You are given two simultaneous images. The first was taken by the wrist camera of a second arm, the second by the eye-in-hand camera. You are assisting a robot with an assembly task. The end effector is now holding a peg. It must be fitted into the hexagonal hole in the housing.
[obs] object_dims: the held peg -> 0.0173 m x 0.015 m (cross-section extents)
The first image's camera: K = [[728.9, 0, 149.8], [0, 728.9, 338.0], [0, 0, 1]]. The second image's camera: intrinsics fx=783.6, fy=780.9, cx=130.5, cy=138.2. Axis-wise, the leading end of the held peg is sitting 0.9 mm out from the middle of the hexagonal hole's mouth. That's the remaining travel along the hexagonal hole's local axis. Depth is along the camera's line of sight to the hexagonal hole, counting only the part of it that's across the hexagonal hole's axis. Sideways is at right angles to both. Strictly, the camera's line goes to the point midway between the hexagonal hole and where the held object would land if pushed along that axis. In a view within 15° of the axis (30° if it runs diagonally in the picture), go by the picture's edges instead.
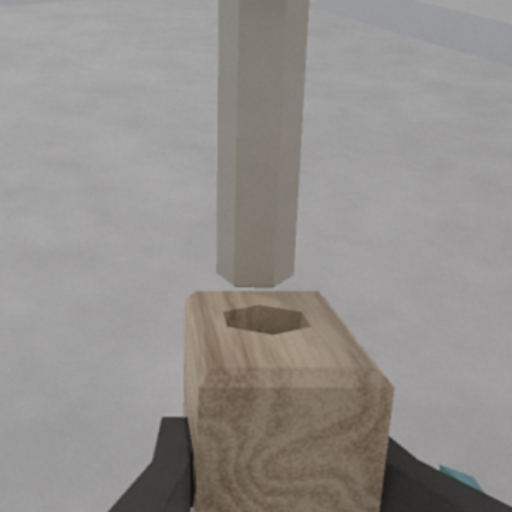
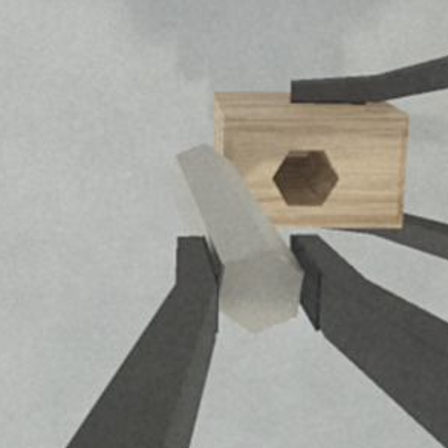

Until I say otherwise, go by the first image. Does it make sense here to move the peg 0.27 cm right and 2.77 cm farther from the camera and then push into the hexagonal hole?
No. That move goes the wrong way. Tilt the peg's back end 6° farther from the camera, pivoting on its tip. Turn it 21° clockwise, as seen from its back end. Shift the peg 0.27 cm right and 2.77 cm closer to the camera. Then guide it straight in.
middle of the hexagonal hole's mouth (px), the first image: (265,319)
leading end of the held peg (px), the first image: (254,276)
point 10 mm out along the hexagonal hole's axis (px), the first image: (268,268)
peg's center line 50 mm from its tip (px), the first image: (262,37)
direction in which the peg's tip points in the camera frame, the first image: [0.03, 0.90, 0.44]
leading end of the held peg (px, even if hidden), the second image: (200,173)
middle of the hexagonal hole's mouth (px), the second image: (305,178)
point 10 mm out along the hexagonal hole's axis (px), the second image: (312,189)
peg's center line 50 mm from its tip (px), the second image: (235,244)
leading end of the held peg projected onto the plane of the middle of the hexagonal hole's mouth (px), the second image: (199,172)
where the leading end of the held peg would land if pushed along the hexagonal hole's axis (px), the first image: (254,279)
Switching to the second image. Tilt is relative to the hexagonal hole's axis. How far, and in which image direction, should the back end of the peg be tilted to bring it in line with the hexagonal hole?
4° to the left
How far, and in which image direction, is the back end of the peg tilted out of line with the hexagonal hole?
4° to the right
